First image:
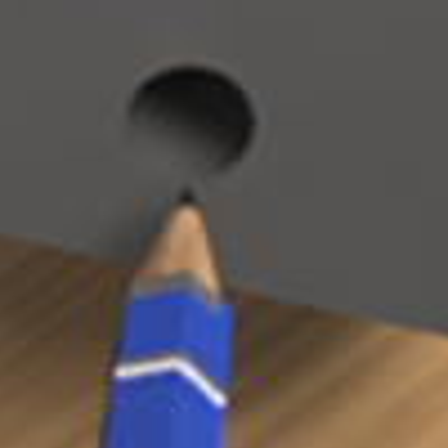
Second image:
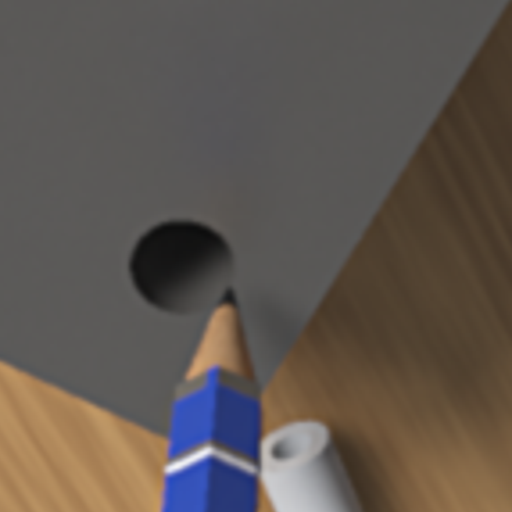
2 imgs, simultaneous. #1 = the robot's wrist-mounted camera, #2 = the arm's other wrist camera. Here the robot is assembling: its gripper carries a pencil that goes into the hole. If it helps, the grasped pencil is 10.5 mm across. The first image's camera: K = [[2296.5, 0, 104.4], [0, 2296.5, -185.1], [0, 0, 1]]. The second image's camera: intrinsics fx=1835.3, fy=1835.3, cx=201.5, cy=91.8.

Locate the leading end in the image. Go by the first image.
[187, 192]
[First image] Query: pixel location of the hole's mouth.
[189, 124]
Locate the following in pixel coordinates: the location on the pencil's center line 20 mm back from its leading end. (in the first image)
[174, 304]
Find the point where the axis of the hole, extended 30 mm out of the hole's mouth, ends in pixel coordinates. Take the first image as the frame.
[201, 291]
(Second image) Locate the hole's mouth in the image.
[182, 267]
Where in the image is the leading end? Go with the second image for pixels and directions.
[229, 290]
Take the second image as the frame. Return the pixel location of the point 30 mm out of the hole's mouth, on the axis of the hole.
[169, 400]
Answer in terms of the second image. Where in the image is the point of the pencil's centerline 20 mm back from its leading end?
[220, 392]
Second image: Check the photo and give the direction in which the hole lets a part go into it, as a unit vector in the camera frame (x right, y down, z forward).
[0.04, -0.38, 0.93]
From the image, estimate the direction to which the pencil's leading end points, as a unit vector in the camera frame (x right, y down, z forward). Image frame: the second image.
[0.06, -0.46, 0.89]
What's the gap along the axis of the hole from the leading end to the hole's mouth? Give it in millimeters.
3 mm
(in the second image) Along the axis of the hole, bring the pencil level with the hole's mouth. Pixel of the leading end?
[230, 279]
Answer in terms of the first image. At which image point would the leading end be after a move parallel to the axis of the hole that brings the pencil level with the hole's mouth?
[186, 177]
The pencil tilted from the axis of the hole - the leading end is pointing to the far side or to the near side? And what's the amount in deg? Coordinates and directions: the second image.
Near side, 5.2°
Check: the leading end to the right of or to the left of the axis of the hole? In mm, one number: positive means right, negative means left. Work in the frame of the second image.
6
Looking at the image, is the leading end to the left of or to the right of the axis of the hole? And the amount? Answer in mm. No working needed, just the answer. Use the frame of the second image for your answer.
Right, 6 mm
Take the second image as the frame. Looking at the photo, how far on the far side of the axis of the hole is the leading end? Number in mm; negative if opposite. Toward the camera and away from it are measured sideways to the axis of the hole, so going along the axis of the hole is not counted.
1
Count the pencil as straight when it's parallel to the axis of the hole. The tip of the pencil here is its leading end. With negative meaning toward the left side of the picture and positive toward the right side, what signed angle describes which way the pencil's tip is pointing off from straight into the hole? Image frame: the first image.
+5.3°
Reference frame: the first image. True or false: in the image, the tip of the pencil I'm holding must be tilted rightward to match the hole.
False
